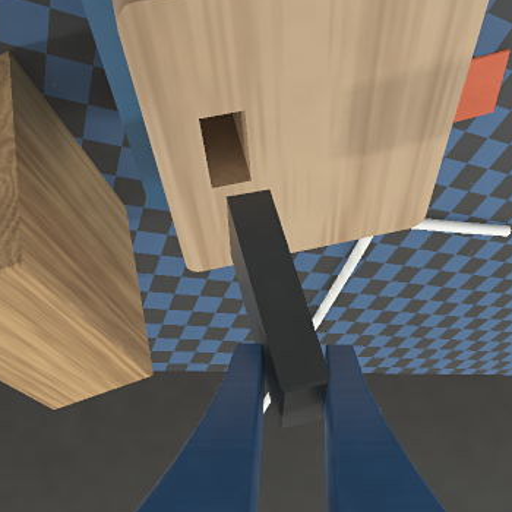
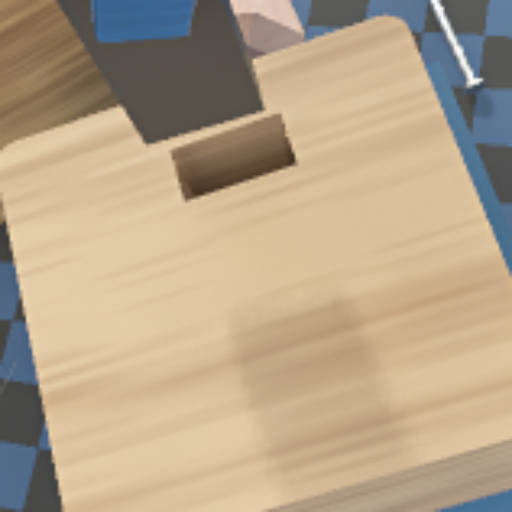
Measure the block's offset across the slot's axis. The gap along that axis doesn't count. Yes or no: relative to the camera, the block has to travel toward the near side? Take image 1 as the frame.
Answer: Yes
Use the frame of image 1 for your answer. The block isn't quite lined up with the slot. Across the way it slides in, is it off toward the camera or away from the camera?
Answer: away
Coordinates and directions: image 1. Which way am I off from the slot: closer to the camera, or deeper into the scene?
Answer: Deeper into the scene.
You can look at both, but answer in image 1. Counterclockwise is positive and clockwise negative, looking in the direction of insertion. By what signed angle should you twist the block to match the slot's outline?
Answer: +3.3°
